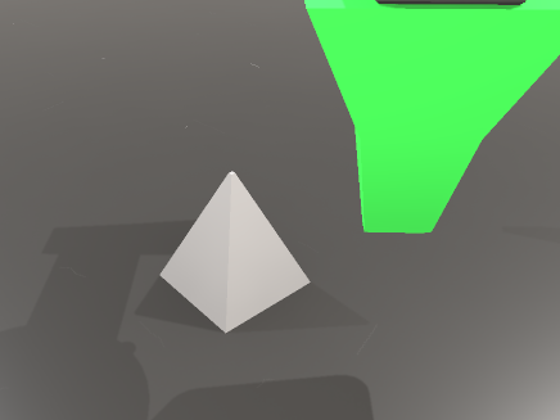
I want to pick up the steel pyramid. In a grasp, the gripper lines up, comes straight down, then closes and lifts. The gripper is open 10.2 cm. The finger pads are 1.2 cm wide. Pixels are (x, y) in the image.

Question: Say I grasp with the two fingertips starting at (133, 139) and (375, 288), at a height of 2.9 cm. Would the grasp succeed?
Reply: Yes.
